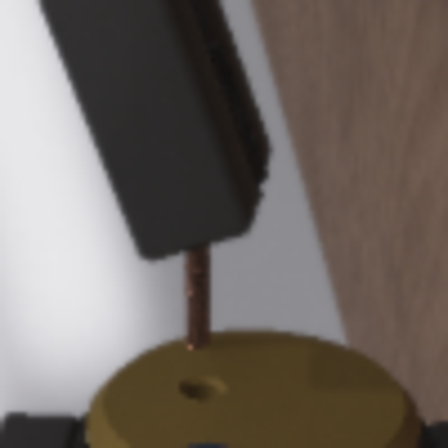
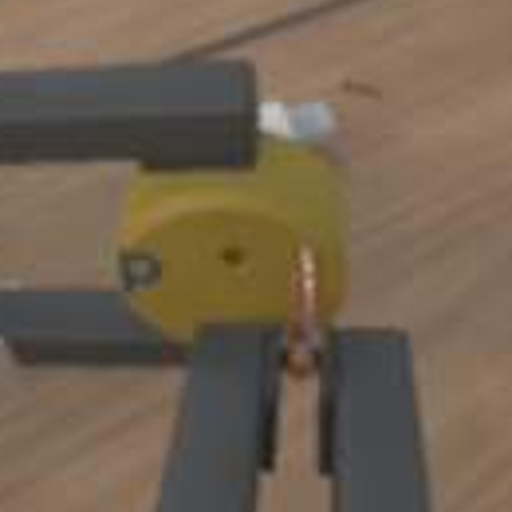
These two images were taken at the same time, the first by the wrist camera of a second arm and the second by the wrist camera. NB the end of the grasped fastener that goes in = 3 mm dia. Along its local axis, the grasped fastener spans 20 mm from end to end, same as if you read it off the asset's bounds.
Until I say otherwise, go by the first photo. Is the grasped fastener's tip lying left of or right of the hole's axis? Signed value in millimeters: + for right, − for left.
0

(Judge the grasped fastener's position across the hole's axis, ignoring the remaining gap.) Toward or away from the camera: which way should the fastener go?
Toward the camera
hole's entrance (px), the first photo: [202, 387]
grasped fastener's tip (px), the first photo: [198, 343]
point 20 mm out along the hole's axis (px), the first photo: [201, 214]
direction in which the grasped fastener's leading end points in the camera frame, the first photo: [0.00, 0.90, 0.43]
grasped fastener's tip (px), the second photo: [305, 255]
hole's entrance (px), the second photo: [235, 260]
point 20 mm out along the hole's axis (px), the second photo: [223, 372]
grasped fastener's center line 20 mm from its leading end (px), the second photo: [300, 368]
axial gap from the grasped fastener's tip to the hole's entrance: 0 mm
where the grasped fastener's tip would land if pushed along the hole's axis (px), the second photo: [305, 254]
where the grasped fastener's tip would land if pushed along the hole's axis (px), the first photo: [198, 344]

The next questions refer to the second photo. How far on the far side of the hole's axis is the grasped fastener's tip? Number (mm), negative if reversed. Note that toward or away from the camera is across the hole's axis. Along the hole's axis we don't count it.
-2

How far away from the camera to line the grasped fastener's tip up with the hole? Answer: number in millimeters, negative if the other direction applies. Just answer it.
2
